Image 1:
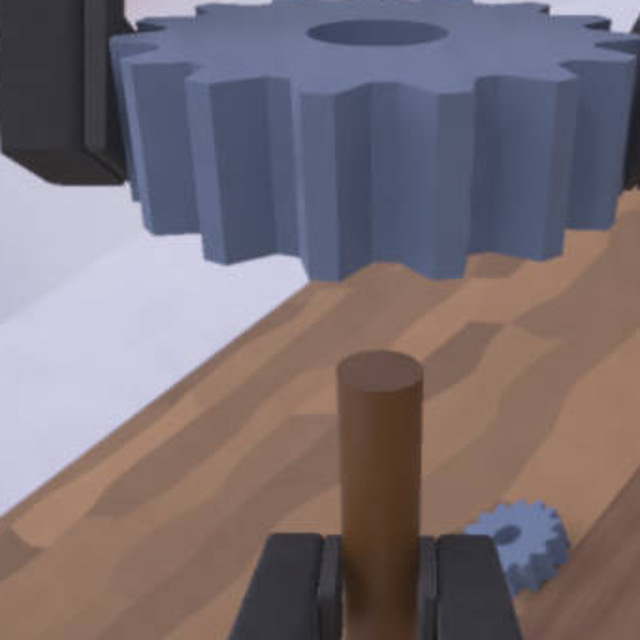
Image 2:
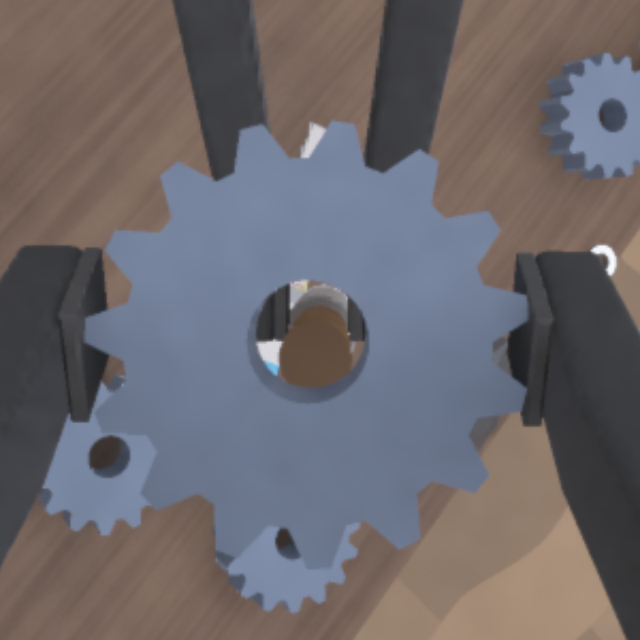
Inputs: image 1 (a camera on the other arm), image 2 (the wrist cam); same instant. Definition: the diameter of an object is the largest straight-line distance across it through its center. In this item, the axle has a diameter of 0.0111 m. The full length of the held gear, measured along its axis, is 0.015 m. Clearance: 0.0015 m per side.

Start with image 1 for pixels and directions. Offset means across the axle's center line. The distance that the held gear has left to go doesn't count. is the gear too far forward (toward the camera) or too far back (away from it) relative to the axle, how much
too far forward, 5 mm
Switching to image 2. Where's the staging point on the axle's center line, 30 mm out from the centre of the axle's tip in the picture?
x=311, y=380
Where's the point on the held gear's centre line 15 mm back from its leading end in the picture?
x=308, y=341
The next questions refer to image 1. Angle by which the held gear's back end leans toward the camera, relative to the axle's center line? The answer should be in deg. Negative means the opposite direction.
0
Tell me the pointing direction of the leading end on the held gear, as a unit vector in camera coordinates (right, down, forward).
[0.00, 0.84, 0.55]
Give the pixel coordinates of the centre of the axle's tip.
x=379, y=370
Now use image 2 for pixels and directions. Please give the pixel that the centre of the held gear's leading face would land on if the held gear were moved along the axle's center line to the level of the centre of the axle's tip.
x=314, y=321
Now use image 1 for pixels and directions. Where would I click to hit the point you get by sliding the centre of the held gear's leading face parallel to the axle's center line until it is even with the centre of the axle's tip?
x=379, y=391
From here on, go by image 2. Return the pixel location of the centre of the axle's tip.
x=315, y=358
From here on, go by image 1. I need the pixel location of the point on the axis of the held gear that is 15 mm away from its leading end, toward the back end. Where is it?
x=377, y=36
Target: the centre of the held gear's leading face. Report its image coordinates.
x=378, y=186
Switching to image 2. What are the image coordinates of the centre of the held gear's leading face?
x=310, y=332
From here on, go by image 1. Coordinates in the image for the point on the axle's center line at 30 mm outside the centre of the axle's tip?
x=378, y=126
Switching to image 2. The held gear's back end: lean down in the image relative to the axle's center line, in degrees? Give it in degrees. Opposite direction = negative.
0
